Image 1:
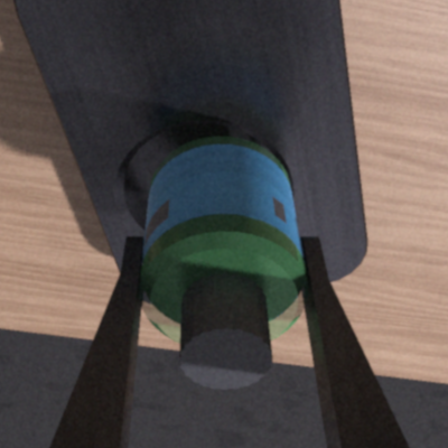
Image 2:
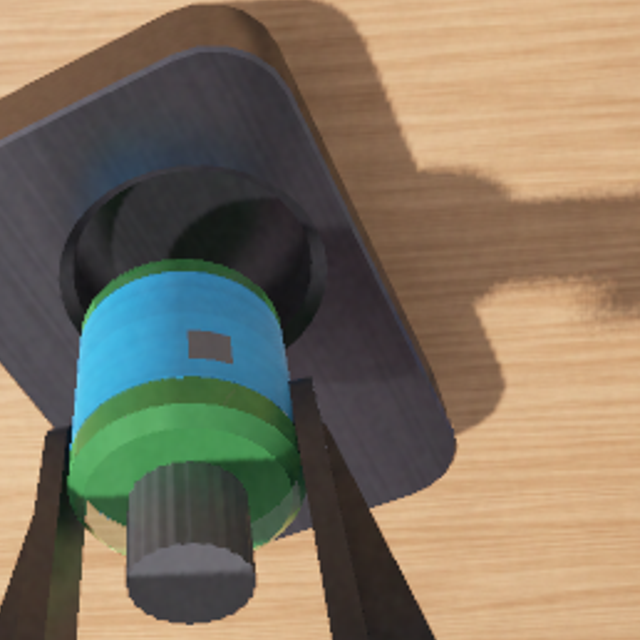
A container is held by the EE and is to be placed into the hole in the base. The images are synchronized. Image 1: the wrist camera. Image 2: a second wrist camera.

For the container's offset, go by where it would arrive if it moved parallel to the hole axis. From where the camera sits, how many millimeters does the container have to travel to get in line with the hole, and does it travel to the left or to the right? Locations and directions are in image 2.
2.2 mm, to the right

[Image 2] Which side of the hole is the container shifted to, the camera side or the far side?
The far side, 6.0 mm.

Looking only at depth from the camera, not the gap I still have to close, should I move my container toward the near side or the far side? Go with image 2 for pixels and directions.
Toward the near side.

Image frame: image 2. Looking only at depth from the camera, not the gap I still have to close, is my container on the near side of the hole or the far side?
It's on the far side.
